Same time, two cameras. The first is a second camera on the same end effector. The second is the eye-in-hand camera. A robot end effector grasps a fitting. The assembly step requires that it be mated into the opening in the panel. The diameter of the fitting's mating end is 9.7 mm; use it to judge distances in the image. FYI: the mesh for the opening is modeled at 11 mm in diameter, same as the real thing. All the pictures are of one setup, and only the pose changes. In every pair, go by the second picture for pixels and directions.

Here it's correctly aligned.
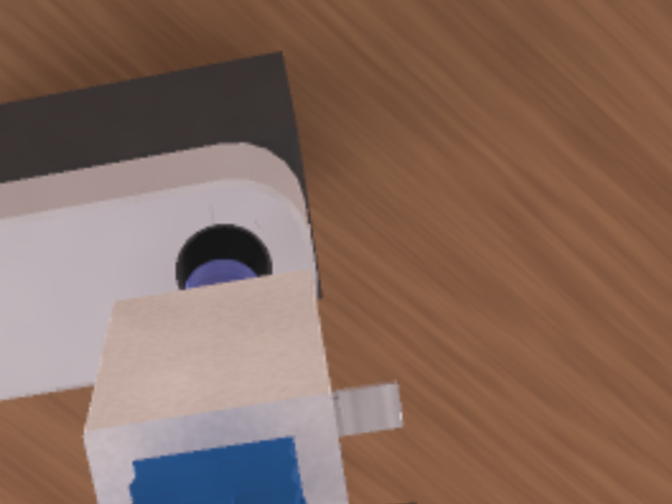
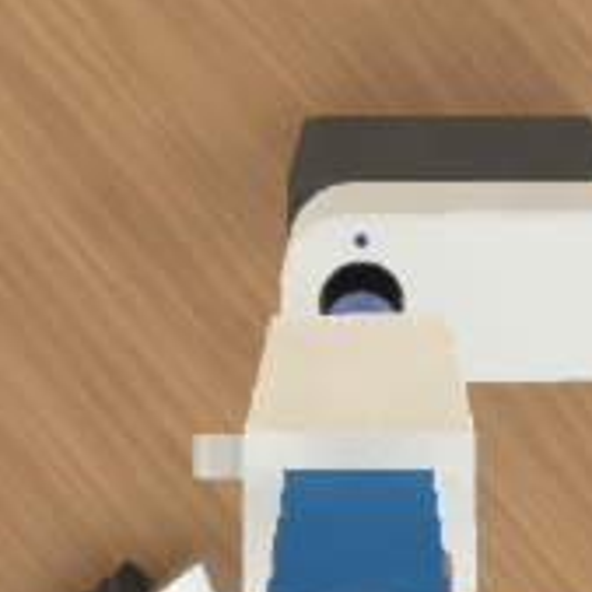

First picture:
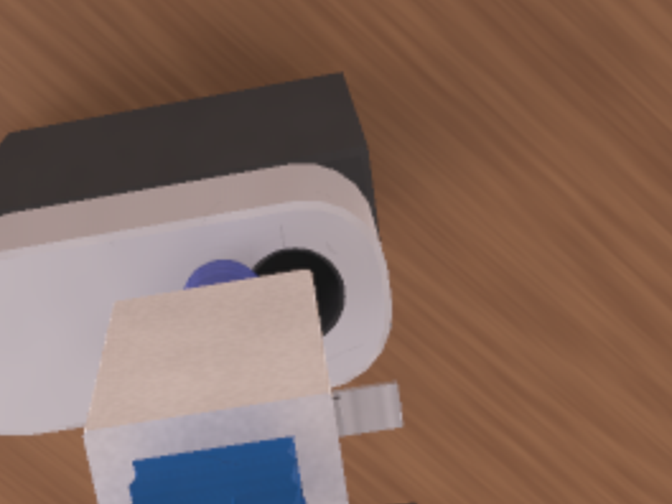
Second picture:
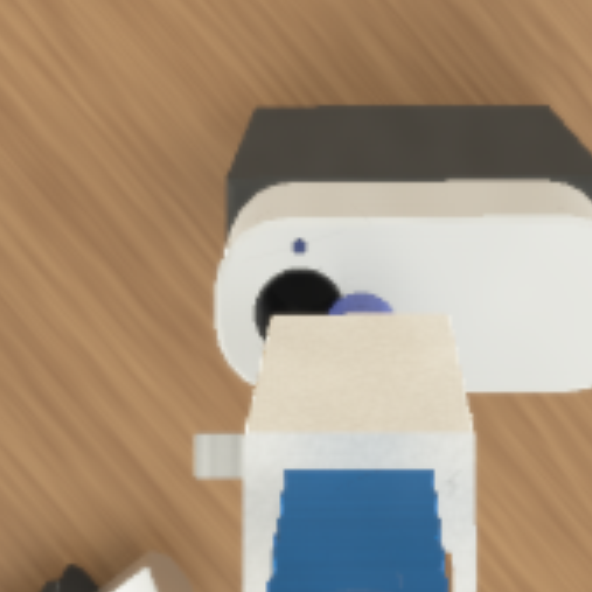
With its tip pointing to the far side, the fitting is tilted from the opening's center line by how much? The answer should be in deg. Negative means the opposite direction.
+1.3
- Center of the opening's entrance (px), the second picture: (300, 313)
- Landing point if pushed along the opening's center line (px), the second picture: (361, 325)
